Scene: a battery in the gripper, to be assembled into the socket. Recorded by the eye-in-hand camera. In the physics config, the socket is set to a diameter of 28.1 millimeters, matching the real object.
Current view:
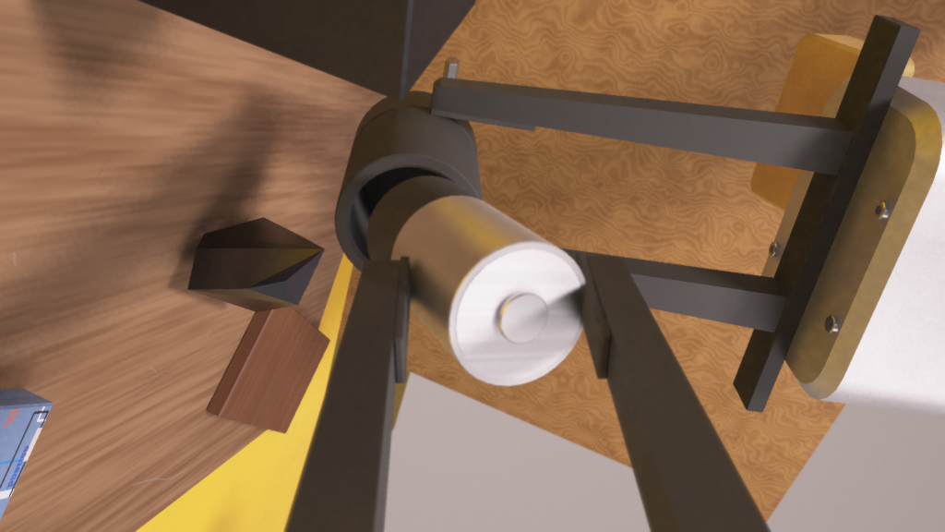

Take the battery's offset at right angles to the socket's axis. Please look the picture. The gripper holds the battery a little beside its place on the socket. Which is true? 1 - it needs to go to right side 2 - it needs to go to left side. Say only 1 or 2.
2
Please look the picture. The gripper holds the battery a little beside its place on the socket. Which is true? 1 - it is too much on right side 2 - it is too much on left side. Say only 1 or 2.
1
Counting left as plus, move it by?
3.2 mm
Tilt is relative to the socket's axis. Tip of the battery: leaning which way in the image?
Left
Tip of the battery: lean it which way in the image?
Right
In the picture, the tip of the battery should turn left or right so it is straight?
right
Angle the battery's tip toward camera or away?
toward
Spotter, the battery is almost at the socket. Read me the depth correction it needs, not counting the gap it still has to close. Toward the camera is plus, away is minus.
-3.7 mm
